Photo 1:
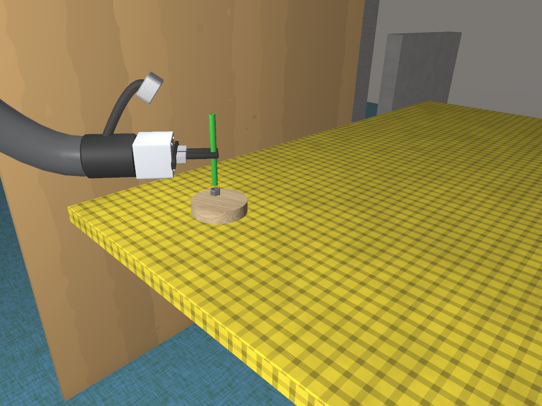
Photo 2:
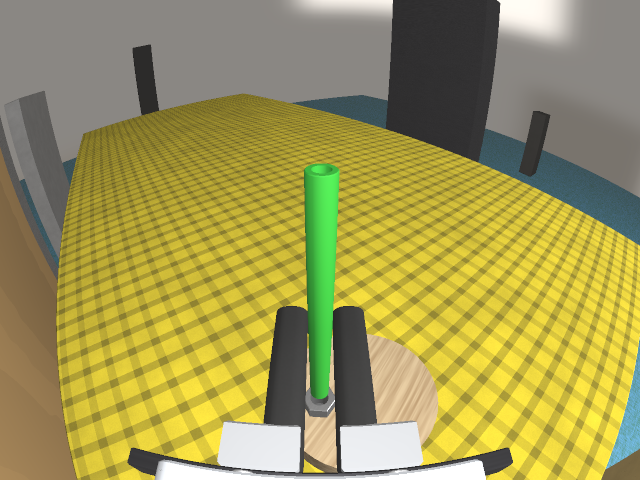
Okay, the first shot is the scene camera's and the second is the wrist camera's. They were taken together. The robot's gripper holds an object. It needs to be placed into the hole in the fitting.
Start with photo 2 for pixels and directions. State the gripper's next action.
It's lined up and straight, so guide it straight in.
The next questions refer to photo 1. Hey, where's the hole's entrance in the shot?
(215, 189)
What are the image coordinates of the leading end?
(215, 184)
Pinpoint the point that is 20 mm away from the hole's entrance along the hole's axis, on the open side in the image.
(214, 177)
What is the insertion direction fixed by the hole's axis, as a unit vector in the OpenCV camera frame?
[-0.02, 0.90, 0.43]
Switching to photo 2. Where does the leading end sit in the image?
(319, 391)
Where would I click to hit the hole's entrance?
(319, 397)
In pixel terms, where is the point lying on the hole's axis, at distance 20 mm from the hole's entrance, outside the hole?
(319, 380)
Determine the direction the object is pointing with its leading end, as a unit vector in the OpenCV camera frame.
[-0.01, 0.82, 0.58]
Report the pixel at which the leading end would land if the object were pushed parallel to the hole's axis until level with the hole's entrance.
(319, 397)
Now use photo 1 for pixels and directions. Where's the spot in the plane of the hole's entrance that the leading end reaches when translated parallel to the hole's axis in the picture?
(215, 189)
